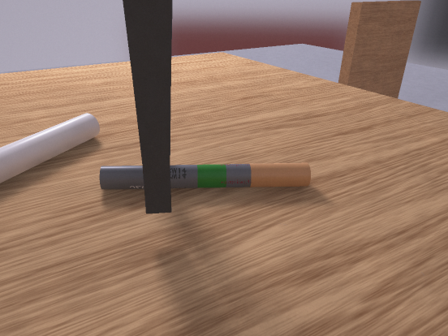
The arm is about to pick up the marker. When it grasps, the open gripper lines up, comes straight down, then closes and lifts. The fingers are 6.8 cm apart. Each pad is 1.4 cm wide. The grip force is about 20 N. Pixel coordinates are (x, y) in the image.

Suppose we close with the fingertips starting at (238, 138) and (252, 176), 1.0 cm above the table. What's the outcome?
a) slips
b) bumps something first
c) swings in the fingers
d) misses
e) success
b
